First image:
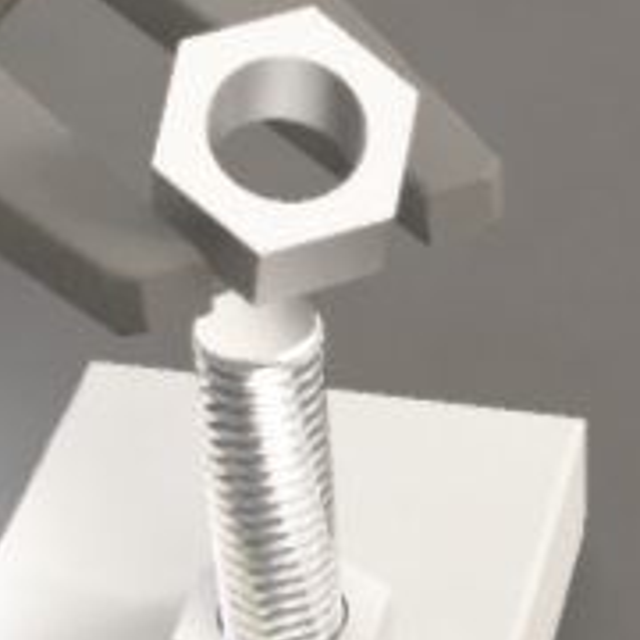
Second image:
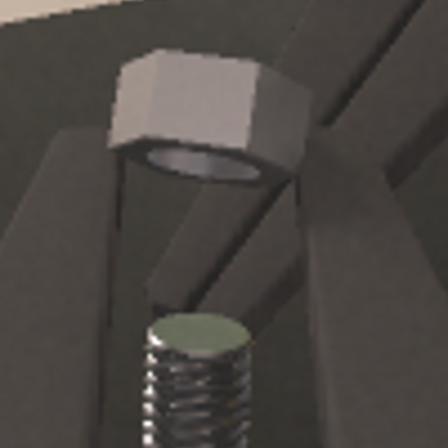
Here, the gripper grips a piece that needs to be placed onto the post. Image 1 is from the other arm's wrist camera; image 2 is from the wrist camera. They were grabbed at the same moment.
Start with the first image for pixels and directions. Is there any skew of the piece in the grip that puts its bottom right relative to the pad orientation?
yes

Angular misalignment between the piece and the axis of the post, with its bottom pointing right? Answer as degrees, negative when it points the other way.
-5

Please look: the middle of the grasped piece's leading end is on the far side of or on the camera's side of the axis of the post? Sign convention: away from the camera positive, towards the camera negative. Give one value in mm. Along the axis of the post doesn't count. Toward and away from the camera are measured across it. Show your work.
The first image: bottom at (279, 189), post at (256, 323)
The second image: bottom at (202, 164), post at (199, 332)
Let g be the gap along the axis, d the offset away from the first image's camera, and s the offset to the right in the first image
s ≈ 2.4 mm
In the first image it looks 8.9 mm out along the axis: 0.81 g + 0.59 d = 8.9
In the second image it looks 15.4 mm out along the axis: 0.92 g - 0.36 d + 0.15 s = 15.4
Solving: g = 14.5 mm, d = -4.8 mm
Answer: -4.8

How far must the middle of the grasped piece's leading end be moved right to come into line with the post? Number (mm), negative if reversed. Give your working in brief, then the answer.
Bottom at (279, 189), post at (256, 323)
Gap along the axis ≈ 14.5 mm
Pushed straight on, it lands at (292, 359)
Its miss has a component of 33.2 px right
Scale that way ≈ 13.62 px/mm
Offset = 33.2 / 13.62 = 2.4 mm
Answer: -2.4

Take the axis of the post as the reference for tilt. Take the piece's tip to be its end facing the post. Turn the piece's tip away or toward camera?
toward

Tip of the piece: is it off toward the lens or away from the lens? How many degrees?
Away from the lens, 30°
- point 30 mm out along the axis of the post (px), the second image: (212, 18)
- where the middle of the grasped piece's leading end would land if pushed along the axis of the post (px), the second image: (196, 309)

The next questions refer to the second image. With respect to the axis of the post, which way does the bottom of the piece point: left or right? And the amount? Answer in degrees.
6° left

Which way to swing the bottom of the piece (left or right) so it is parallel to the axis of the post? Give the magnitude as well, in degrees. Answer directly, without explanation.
6° right

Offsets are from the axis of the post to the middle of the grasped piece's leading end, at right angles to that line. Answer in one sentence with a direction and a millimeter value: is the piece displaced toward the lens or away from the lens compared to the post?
It is displaced 5.4 mm away from the lens.
